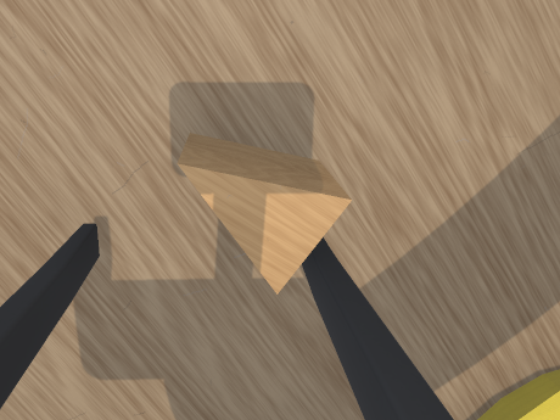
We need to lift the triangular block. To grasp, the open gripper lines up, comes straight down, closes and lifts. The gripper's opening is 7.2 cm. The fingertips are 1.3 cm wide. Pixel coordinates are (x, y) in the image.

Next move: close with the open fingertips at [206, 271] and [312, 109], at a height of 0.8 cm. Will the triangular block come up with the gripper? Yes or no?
Yes
